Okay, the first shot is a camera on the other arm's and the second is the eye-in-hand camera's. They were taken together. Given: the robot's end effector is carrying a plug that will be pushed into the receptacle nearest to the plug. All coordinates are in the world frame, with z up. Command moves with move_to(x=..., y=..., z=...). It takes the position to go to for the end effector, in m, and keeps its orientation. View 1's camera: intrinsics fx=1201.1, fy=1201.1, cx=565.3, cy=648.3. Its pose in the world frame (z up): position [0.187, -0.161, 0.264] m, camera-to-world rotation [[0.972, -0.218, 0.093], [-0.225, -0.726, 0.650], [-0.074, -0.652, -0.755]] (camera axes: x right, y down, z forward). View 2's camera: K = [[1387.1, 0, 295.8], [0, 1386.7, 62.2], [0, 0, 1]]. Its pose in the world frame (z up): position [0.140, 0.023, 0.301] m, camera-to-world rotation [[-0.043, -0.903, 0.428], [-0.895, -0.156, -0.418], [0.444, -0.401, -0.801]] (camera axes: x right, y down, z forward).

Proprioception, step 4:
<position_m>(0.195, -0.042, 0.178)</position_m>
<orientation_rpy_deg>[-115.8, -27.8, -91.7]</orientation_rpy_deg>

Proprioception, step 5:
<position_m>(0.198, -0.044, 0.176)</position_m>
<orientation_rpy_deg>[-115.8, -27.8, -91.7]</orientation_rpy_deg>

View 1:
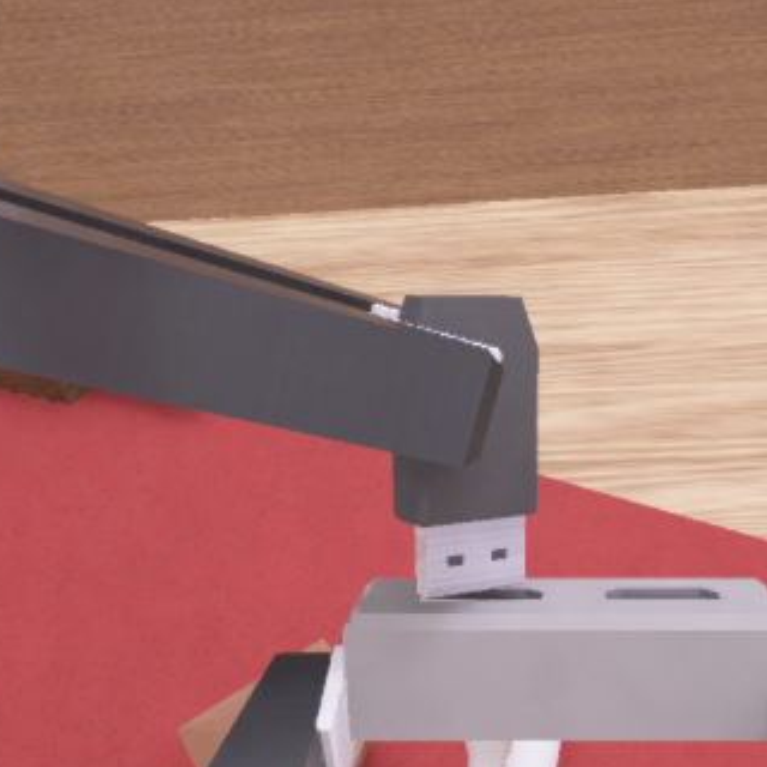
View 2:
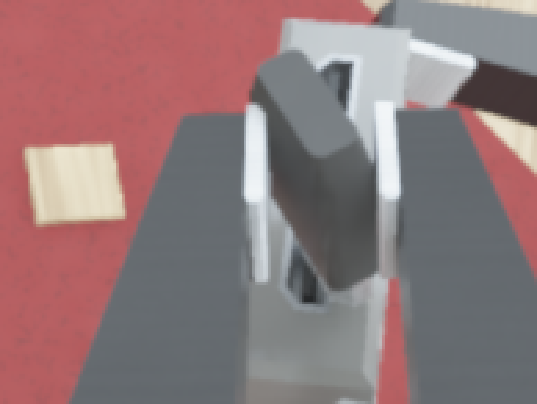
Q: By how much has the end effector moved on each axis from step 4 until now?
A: (0.003, -0.002, -0.002)
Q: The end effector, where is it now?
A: (0.198, -0.044, 0.176)
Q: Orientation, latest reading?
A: [-115.8, -27.8, -91.7]
